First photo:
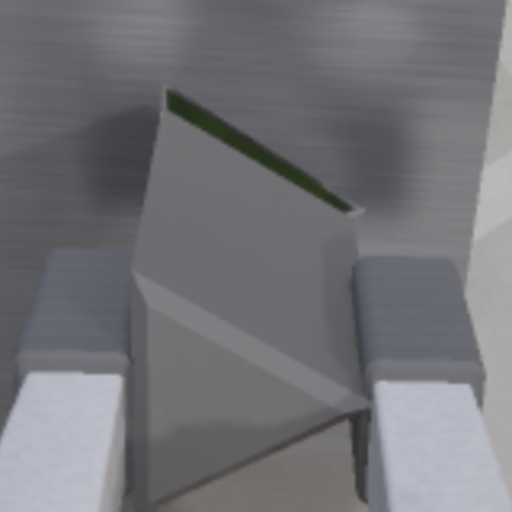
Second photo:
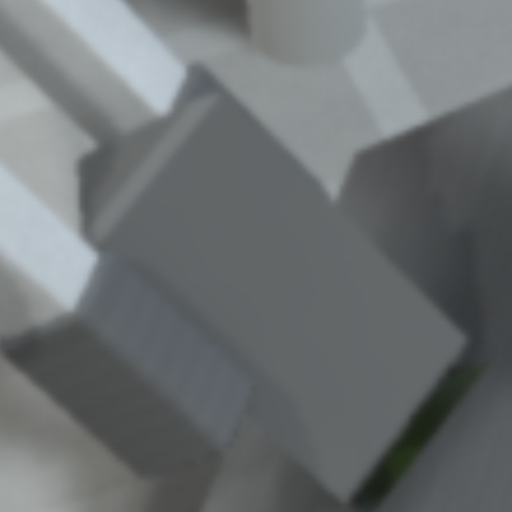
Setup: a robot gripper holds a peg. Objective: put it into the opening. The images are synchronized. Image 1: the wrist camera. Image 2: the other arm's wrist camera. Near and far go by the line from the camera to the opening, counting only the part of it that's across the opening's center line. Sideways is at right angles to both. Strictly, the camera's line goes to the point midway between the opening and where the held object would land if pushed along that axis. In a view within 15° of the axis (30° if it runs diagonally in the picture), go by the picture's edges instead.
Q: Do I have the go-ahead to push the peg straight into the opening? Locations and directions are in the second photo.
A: No. Roll the peg 2.1° clockwise, as seen from its back end. Then slide it straight in.
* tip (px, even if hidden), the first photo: (226, 211)
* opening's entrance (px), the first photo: (227, 203)
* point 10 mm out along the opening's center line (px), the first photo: (224, 245)
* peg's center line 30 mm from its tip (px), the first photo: (216, 360)
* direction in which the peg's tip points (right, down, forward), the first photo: [0.03, -0.50, 0.87]
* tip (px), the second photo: (384, 419)
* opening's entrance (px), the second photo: (396, 429)
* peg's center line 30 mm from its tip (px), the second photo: (175, 218)
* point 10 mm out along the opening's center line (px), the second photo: (329, 365)
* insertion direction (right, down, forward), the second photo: [0.63, 0.64, 0.45]
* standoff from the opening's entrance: 1.7 mm
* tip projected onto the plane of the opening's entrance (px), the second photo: (395, 430)
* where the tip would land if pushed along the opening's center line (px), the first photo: (227, 204)
